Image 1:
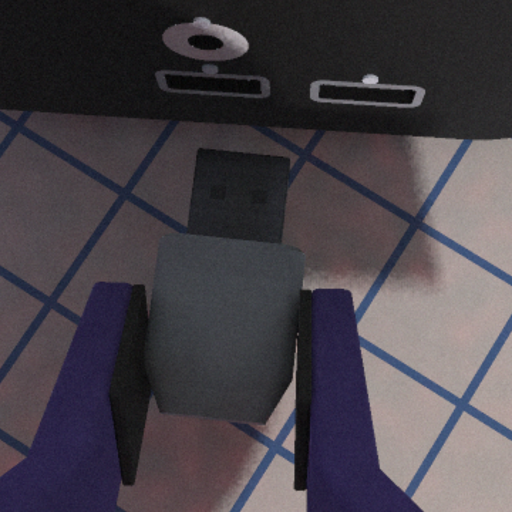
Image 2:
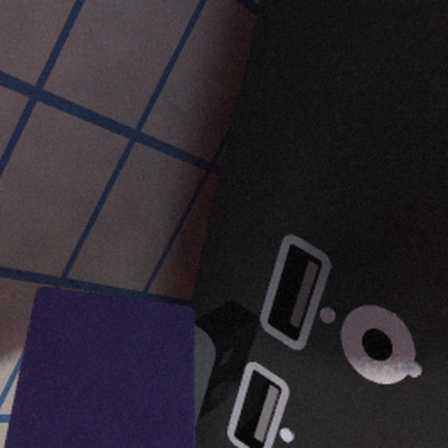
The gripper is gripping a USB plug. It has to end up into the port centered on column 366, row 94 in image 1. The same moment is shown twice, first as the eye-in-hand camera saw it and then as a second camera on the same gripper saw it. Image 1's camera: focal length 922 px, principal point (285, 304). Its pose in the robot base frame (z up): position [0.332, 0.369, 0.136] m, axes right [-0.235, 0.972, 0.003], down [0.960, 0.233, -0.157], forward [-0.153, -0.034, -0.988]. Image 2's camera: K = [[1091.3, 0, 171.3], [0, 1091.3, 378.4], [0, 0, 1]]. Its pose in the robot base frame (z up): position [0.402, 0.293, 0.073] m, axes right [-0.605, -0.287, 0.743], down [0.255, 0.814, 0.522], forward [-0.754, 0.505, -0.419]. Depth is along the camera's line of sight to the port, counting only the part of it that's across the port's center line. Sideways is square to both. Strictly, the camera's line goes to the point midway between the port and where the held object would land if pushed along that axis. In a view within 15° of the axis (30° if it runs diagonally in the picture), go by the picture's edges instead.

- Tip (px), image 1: (244, 157)
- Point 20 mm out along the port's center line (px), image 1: (358, 243)
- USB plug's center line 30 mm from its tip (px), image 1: (216, 386)
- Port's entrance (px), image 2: (257, 412)
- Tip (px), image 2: (234, 347)
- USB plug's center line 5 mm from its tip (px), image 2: (210, 362)
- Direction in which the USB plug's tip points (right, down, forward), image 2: [0.62, -0.37, 0.69]
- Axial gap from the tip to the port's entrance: 9 mm
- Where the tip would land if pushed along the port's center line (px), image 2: (279, 320)
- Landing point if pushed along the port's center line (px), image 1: (249, 89)
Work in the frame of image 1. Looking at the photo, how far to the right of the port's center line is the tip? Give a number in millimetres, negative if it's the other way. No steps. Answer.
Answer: -15
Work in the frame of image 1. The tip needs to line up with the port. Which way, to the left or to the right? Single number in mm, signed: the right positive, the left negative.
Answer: 15
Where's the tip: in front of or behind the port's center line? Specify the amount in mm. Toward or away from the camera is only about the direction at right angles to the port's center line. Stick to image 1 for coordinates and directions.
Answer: Behind, 1 mm
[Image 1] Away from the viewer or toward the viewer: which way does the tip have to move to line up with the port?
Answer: Toward
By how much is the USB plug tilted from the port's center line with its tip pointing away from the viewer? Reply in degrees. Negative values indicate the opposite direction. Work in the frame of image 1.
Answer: 1
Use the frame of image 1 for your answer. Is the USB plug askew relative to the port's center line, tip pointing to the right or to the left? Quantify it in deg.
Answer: Right, 2 deg
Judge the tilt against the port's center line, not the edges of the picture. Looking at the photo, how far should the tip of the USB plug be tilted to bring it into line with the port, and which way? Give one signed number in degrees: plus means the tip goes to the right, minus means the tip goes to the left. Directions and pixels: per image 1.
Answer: -2°
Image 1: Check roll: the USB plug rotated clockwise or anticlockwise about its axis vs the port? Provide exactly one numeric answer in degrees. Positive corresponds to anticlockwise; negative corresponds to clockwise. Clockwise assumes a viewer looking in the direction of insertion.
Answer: 0
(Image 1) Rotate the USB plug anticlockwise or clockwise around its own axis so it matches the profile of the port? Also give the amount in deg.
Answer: 0 deg
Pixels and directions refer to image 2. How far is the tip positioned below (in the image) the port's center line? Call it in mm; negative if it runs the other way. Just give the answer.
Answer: -9
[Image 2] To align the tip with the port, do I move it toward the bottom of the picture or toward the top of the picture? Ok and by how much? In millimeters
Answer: Down, 9 mm
